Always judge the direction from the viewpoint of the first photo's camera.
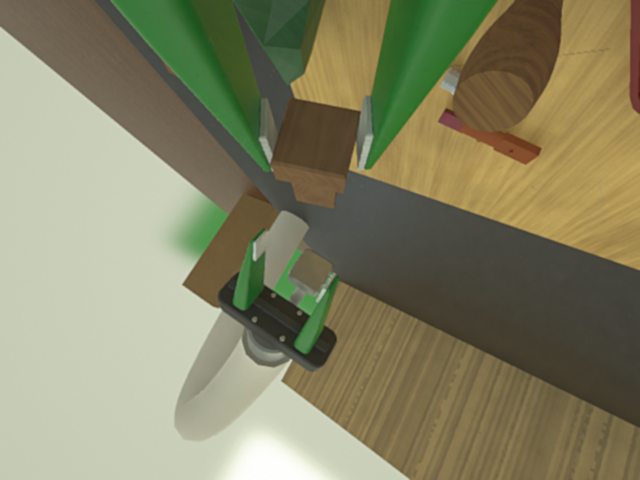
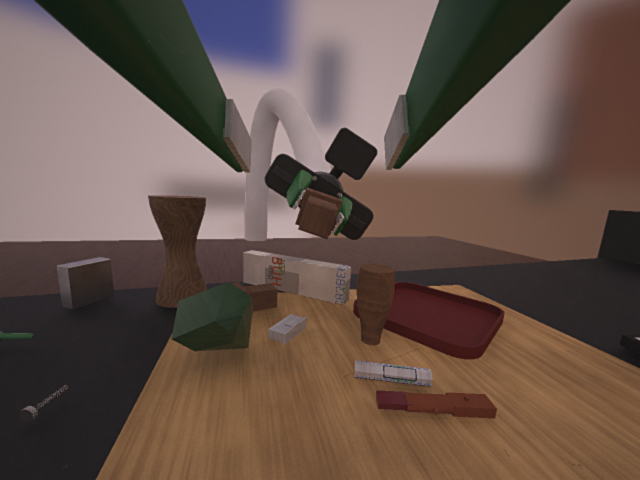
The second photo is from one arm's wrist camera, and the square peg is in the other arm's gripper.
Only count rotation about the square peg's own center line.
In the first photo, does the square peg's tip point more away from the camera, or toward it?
away
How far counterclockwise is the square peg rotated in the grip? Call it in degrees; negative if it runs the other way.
-14
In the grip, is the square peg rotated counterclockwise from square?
no
